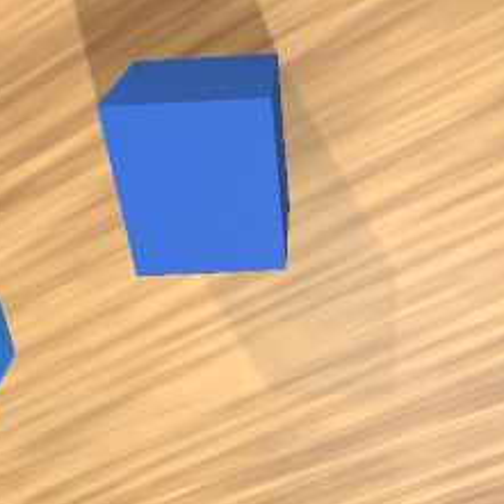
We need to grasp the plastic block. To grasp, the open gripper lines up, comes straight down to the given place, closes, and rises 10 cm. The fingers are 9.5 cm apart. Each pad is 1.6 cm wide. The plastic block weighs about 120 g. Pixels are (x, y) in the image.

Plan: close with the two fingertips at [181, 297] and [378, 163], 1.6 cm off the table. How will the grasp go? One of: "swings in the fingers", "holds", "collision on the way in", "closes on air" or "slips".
slips
